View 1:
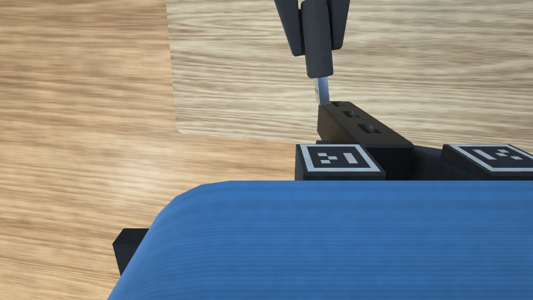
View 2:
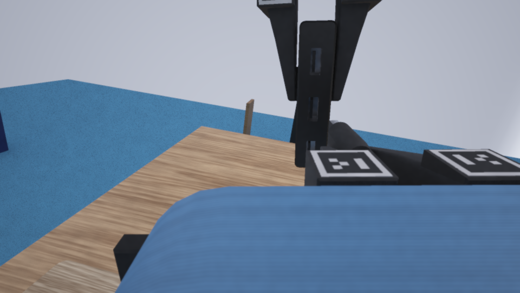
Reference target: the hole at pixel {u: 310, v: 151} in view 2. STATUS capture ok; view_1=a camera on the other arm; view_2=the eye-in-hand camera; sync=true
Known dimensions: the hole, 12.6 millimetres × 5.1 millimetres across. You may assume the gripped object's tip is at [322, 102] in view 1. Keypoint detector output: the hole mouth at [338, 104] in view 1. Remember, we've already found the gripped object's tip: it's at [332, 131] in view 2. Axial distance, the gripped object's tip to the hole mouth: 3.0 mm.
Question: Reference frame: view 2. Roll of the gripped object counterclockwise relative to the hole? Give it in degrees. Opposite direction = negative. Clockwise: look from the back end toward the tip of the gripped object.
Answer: 0

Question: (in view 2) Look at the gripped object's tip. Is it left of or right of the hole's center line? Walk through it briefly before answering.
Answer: Tip at [332, 131], hole at [310, 151]
Gap along the axis ≈ 3.0 mm
Pushed straight in, it lands at [332, 129]
Its miss has a component of 23.4 px right
Scale that way ≈ 1.93 px/mm
Offset = 23.4 / 1.93 = 12.1 mm
Answer: Right

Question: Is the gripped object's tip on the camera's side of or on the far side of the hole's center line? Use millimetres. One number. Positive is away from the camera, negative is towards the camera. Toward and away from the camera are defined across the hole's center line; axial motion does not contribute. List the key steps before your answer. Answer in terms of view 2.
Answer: View 2: tip at [332, 131], hole at [310, 151]
View 1: tip at [322, 102], hole at [338, 104]
Let g be the gap along the axis, d the offset away from view 2's camera, and s the offset to the right in view 2
s ≈ 12.1 mm
In view 2 it looks -10.4 mm out along the axis: 0.36 g + 0.93 d - 0.1 s = -10.4
In view 1 it looks 0.4 mm out along the axis: 0.99 g + 0.16 d - 0.06 s = 0.4
Solving: g = 2.9 mm, d = -11.0 mm
Answer: -11.0

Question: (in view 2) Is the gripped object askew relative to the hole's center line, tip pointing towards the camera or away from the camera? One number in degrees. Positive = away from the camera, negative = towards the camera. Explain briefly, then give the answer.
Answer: Tip at [332, 131]
20 mm back along its center line: [343, 145]
If it were straight, that would be at [335, 145]
The difference has a component of 1.2 px away from the camera
At about 2.13 px/mm, that's 1.2 / 2.13 = 0.6 mm
Its back end leans asin(0.6 / 20) = 2° that way, so its tip points towards the camera
Answer: -2

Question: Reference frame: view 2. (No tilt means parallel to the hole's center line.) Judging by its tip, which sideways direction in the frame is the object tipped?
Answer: Left
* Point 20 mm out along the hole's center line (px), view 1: [342, 62]
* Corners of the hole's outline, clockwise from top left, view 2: [306, 140], [316, 141], [314, 162], [305, 162]
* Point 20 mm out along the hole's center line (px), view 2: [310, 167]
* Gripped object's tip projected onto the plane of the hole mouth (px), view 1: [322, 109]

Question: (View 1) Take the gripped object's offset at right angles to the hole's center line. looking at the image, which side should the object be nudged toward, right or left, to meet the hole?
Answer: right

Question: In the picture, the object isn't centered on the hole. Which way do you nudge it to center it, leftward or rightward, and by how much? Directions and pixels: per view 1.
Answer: Rightward, 7.4 mm
